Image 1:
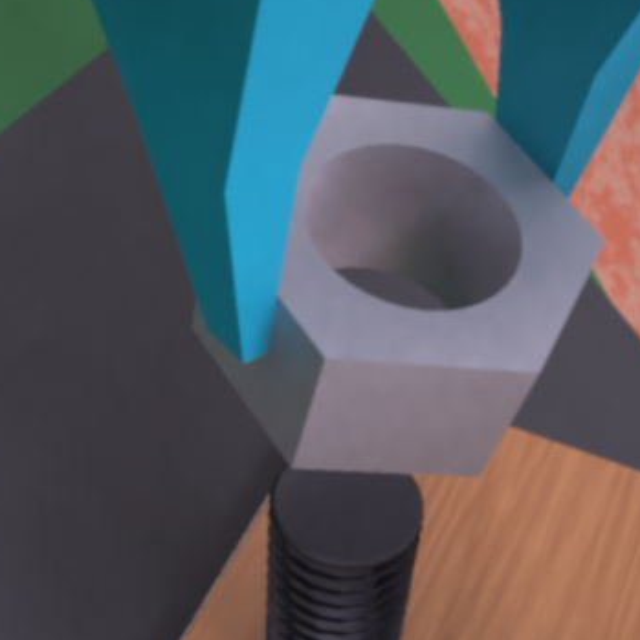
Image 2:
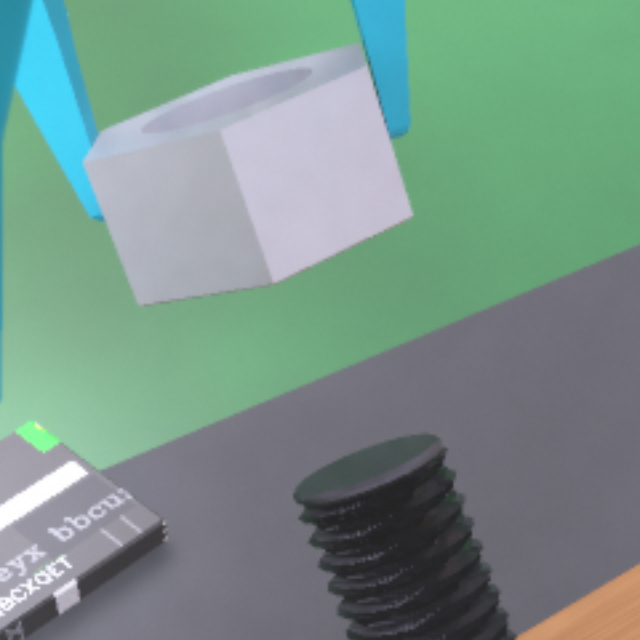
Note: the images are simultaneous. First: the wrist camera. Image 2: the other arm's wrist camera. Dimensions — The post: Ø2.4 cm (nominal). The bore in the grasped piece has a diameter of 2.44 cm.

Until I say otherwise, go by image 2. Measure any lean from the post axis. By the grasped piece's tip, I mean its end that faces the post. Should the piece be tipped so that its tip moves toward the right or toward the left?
Its tip should move toward the right.

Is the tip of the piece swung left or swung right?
It's swung left.

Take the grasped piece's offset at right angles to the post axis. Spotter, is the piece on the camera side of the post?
Yes

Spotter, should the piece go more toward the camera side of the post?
No

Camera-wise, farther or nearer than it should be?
Nearer

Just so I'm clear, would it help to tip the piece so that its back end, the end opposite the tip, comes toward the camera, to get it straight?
No

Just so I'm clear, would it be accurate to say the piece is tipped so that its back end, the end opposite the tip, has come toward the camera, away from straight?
Yes
